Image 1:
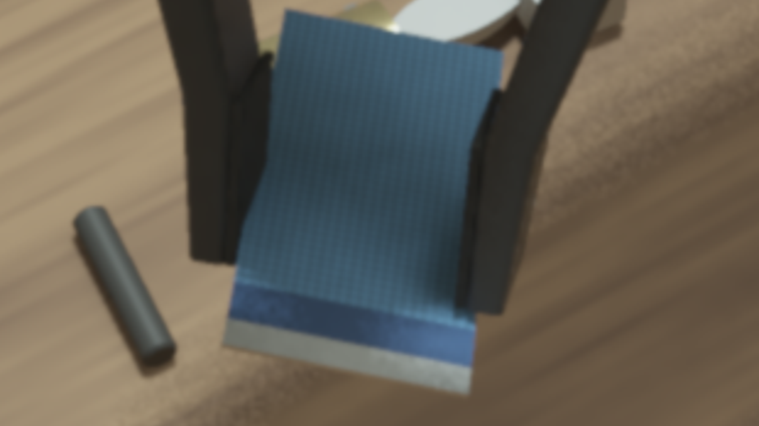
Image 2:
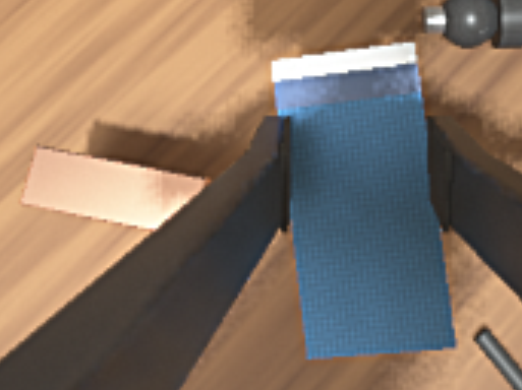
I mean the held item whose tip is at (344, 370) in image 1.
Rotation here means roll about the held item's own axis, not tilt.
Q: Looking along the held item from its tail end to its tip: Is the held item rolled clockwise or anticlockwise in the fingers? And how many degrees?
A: 10° anticlockwise
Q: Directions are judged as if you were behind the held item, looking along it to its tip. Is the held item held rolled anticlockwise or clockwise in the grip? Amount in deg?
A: 10° anticlockwise
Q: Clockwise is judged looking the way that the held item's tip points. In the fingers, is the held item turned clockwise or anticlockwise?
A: anticlockwise
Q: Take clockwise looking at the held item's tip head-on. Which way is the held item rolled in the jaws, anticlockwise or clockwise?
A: clockwise
